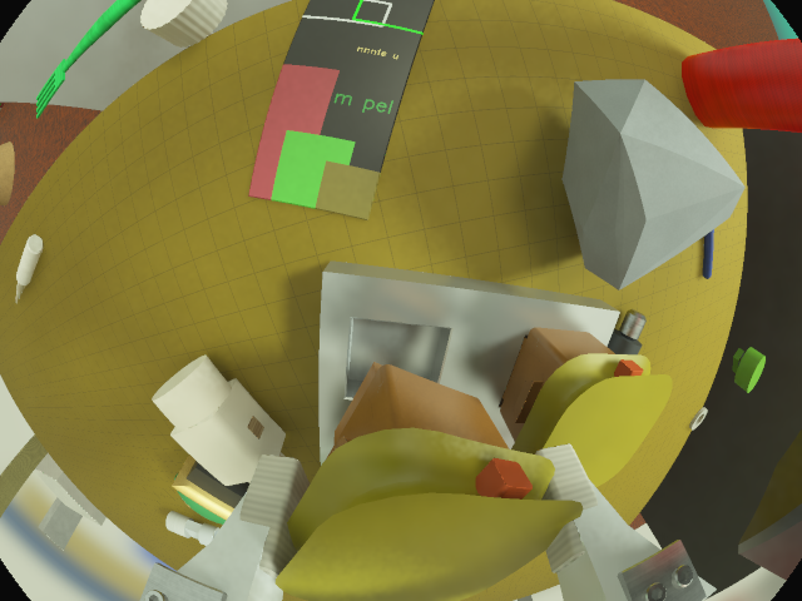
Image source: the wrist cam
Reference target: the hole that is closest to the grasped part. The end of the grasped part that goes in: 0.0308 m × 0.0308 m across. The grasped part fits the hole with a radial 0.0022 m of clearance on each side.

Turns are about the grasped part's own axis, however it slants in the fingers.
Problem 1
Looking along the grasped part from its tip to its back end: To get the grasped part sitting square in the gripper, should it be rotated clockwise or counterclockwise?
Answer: Clockwise
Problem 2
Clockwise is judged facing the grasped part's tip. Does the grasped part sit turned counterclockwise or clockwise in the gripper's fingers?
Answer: Counterclockwise
